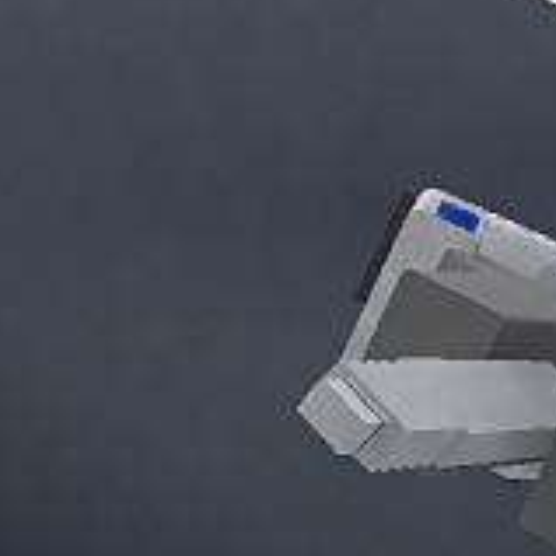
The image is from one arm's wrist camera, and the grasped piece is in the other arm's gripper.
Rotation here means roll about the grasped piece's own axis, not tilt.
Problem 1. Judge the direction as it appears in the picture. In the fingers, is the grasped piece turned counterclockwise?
no
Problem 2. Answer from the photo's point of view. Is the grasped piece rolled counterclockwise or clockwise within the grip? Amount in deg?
clockwise, 19°
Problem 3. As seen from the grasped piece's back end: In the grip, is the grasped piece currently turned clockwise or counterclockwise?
counterclockwise
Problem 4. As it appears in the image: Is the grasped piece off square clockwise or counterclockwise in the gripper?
clockwise
